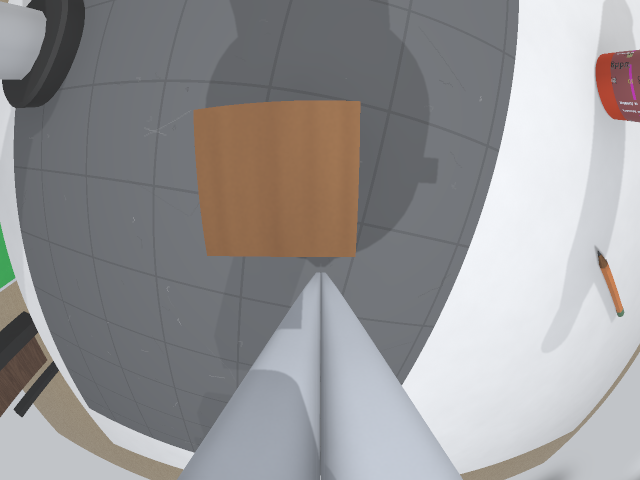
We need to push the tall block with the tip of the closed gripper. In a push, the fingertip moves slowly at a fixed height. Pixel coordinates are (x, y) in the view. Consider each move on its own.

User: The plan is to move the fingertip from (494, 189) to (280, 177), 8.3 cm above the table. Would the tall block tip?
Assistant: Yes.

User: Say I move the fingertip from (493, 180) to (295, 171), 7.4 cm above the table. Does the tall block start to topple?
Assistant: Yes.
